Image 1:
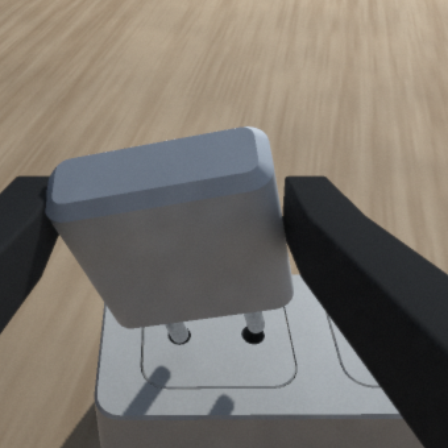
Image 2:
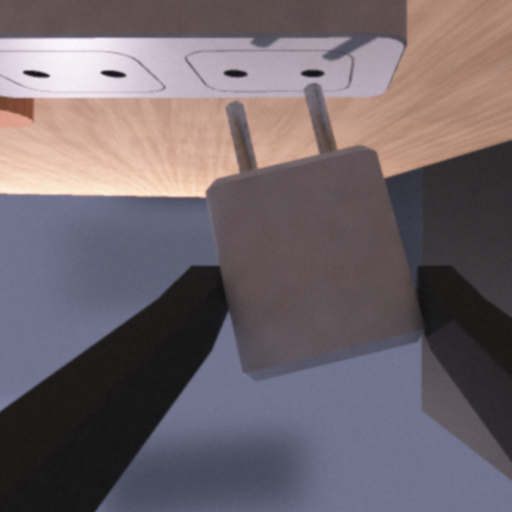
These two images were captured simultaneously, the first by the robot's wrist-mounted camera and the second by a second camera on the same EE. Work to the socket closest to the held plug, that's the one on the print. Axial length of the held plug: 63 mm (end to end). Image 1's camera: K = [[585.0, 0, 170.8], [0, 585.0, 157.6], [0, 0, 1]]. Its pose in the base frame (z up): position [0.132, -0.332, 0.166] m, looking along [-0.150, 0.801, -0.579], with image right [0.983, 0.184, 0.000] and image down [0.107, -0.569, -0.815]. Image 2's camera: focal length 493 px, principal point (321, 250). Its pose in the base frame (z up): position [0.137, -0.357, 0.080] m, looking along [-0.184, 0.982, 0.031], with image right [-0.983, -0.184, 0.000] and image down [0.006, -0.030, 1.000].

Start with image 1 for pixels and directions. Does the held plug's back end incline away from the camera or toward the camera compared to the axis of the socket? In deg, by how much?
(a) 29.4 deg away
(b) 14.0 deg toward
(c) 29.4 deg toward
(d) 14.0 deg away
b
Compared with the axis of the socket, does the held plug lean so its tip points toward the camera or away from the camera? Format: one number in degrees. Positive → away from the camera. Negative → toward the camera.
14.0
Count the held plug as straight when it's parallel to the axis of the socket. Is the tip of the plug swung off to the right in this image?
Yes.
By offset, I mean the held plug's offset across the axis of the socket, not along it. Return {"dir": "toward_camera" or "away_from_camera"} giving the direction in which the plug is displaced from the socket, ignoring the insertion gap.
{"dir": "toward_camera"}
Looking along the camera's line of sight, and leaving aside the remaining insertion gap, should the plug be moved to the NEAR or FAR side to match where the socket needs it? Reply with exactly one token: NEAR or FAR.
FAR
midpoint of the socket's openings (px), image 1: (216, 334)
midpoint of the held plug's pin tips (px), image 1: (218, 330)
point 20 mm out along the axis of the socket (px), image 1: (219, 281)
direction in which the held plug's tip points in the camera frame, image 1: [0.23, 0.65, 0.72]
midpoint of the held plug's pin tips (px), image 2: (273, 95)
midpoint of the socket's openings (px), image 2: (274, 73)
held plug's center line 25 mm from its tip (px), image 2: (296, 194)
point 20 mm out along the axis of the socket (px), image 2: (274, 155)
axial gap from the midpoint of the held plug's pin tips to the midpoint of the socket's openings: 6.4 mm
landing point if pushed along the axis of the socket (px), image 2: (273, 68)
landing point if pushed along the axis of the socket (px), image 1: (216, 347)
